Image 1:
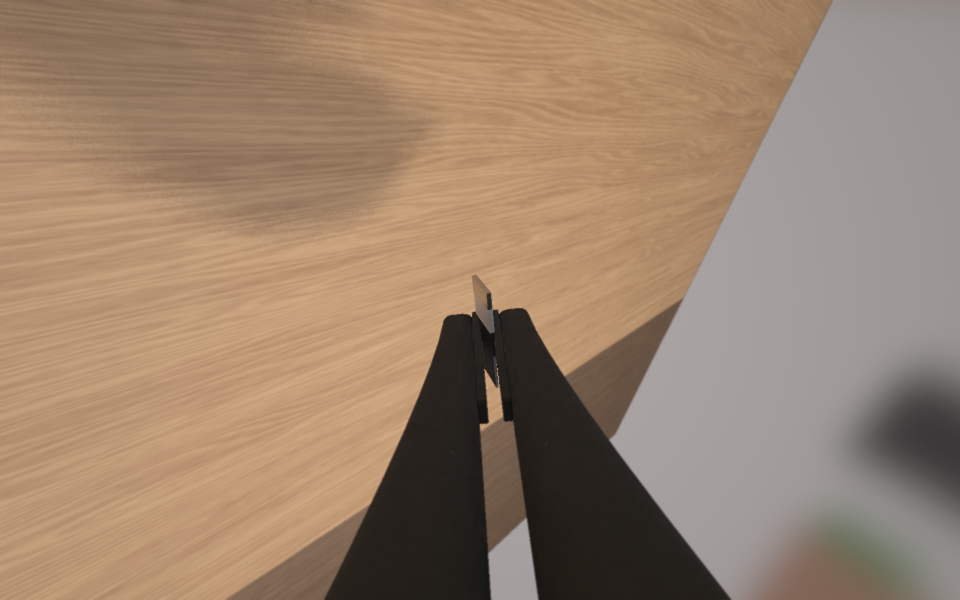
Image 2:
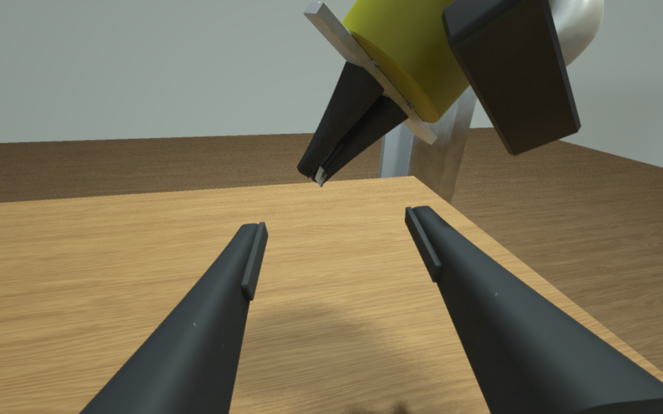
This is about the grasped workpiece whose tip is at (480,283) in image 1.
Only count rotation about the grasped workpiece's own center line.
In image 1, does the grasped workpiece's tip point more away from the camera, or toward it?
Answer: Toward
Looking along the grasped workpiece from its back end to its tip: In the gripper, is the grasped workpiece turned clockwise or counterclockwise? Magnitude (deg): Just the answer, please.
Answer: Clockwise, 19.1°
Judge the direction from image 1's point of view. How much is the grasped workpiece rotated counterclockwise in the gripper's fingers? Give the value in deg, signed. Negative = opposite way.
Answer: 19.1
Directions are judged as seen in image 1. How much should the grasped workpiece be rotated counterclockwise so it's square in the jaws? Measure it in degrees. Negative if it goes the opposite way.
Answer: -19.1
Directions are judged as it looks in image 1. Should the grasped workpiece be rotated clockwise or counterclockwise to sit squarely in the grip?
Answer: Clockwise
